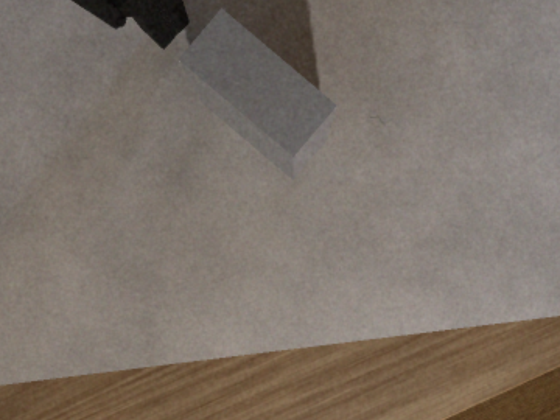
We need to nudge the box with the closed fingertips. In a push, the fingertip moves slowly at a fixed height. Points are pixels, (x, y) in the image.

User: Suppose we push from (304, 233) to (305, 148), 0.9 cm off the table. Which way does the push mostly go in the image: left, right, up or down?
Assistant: up

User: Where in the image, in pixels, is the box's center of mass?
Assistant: (261, 104)

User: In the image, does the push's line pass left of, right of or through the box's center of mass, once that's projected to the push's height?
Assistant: Right of it

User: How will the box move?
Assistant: It slides, and turns counterclockwise by about 20° (seen from above).
